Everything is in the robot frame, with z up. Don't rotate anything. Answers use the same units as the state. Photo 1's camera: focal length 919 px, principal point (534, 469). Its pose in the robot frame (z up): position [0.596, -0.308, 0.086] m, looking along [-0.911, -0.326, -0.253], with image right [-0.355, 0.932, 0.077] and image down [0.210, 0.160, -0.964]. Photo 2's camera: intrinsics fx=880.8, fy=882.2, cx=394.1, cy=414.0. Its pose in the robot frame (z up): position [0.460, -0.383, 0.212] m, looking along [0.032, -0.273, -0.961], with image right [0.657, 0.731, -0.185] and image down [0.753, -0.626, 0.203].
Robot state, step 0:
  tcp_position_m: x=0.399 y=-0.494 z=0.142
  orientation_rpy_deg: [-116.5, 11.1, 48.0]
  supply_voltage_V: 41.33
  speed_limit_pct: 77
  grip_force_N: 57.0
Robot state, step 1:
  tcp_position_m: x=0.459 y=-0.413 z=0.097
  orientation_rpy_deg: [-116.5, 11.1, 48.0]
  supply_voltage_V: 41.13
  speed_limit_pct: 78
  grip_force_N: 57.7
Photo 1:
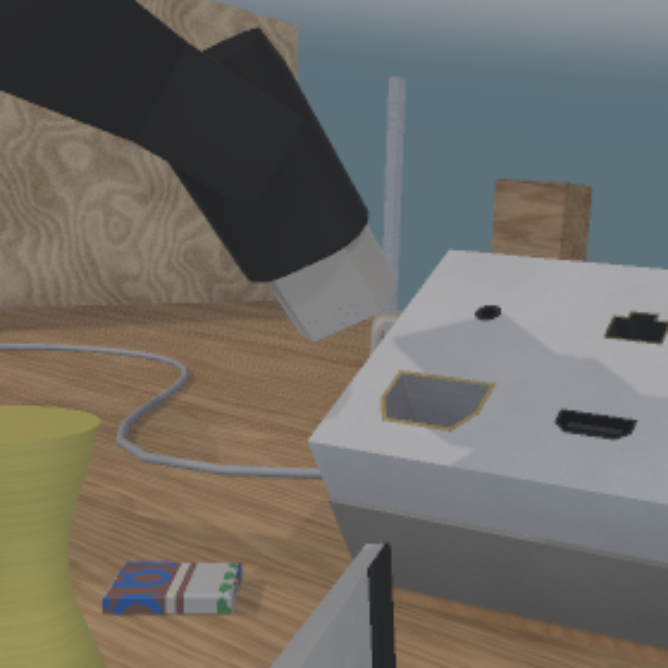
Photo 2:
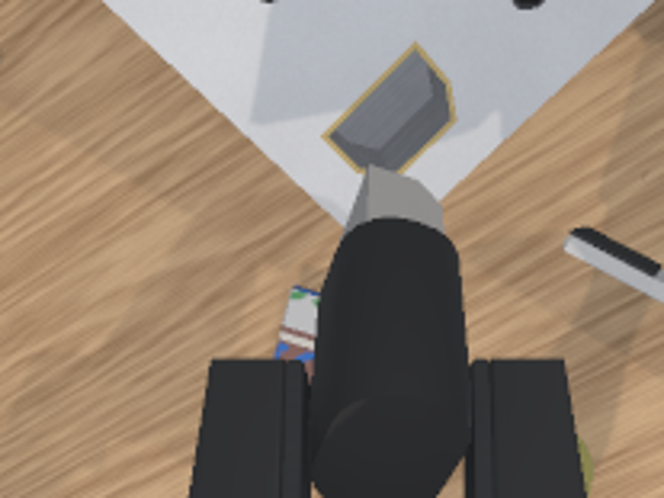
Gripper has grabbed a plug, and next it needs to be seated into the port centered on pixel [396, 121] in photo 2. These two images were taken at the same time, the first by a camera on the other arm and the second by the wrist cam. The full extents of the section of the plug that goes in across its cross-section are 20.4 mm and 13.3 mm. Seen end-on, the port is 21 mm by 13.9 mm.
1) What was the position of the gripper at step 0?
x=0.399 y=-0.494 z=0.142
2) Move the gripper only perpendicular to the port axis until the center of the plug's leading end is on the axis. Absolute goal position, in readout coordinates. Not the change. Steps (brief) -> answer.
Now at x=0.459 y=-0.413 z=0.097
Move by x=-0.003 y=0.011 z=0.002
x: 0.459 - 0.003 = 0.456
y: -0.413 + 0.011 = -0.402
z: 0.097 + 0.002 = 0.099
=> x=0.456 y=-0.402 z=0.099
